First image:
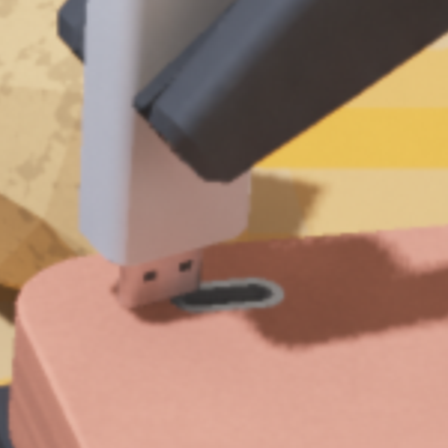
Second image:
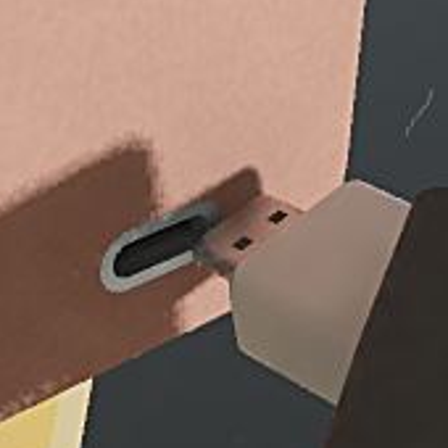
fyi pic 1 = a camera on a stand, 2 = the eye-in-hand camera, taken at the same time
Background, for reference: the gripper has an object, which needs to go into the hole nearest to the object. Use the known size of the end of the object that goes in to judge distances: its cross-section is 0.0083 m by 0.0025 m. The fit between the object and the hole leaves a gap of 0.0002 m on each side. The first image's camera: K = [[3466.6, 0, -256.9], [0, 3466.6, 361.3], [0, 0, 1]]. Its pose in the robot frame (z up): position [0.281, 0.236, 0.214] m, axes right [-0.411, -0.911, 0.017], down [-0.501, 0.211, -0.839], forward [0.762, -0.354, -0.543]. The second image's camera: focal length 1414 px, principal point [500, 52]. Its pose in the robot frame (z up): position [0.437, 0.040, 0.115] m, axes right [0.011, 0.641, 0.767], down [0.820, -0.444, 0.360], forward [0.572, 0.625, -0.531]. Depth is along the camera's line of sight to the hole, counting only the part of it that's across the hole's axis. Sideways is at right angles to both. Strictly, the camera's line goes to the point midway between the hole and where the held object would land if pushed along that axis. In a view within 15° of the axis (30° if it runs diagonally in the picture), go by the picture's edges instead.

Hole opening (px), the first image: [226, 295]
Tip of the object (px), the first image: [159, 293]
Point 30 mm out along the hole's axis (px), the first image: [257, 2]
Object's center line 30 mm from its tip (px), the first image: [174, 10]
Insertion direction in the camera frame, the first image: [-0.02, 0.84, 0.54]
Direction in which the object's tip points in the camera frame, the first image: [0.03, 0.80, 0.59]
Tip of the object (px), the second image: [230, 227]
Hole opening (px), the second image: [162, 245]
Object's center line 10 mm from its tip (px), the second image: [328, 277]
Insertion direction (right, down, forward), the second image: [-0.77, -0.36, 0.53]
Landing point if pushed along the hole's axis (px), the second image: [227, 224]
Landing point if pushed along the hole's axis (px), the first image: [158, 297]
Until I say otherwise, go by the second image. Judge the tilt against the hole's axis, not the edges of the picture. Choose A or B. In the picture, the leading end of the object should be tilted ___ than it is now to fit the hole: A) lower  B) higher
B
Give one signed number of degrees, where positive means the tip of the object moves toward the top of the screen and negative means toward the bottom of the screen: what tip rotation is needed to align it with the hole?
4.3
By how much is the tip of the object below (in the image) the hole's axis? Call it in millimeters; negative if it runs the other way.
-3.8
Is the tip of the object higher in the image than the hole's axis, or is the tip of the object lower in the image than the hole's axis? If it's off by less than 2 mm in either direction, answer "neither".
Higher
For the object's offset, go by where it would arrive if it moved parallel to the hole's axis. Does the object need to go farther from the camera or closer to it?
Closer to the camera, by 4.9 mm.
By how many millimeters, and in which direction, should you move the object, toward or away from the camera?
4.9 mm toward the camera
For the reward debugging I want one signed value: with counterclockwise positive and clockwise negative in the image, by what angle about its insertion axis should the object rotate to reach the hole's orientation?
-12.6°
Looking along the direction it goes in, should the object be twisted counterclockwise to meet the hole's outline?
No.
